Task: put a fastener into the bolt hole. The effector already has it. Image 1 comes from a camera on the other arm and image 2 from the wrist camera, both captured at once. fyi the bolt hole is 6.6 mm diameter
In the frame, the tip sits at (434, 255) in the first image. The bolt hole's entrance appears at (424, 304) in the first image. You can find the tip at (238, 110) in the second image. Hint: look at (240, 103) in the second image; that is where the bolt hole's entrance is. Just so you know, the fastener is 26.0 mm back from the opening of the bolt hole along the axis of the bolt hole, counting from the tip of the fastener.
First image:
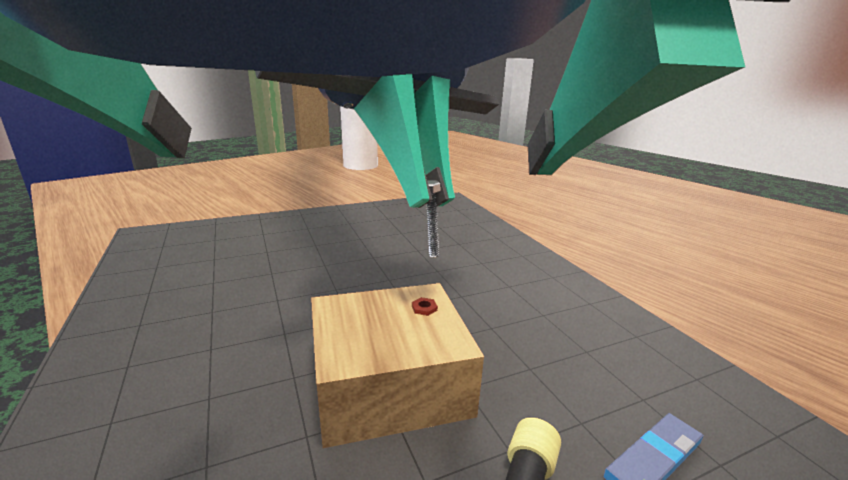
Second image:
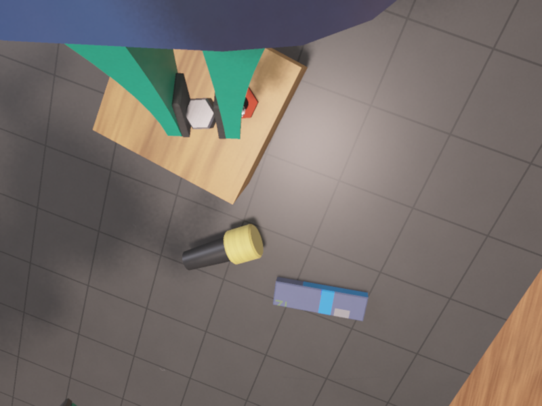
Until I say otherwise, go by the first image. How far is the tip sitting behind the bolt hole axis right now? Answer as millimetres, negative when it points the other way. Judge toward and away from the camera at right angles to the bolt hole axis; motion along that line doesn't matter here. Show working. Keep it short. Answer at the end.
The first image: tip at (434, 255), bolt hole at (424, 304)
The second image: tip at (238, 110), bolt hole at (240, 103)
Let g be the gap along the axis, d the offset away from the first image's camera, and s the offset to the right in the first image
s ≈ 3.9 mm
In the first image it looks 23.7 mm out along the axis: 0.84 g + 0.54 d - 0.01 s = 23.7
In the second image it looks 1.6 mm out along the axis: 0.24 g - 0.88 d - 0.42 s = 1.6
Solving: g = 26.1 mm, d = 3.4 mm
Final answer: +3.4
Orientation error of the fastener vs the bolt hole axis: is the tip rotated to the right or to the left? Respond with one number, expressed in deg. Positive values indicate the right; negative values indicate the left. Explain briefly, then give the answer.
Tip at (434, 255)
30 mm back along its center line: (431, 196)
If it were straight, that would be at (436, 197)
The difference has a component of 5.7 px to the left
At about 2.16 px/mm, that's 5.7 / 2.16 = 2.6 mm
Its rear end leans asin(2.6 / 30) = 5° that way, so its tip points to the right
Final answer: +5
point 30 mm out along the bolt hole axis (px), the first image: (426, 250)
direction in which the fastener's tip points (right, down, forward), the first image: [0.06, 0.92, 0.38]
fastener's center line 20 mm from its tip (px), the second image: (219, 112)
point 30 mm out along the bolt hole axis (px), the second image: (220, 110)
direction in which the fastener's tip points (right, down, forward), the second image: [0.21, -0.25, 0.95]
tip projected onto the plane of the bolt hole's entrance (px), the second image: (253, 104)
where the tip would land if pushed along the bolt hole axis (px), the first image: (432, 300)
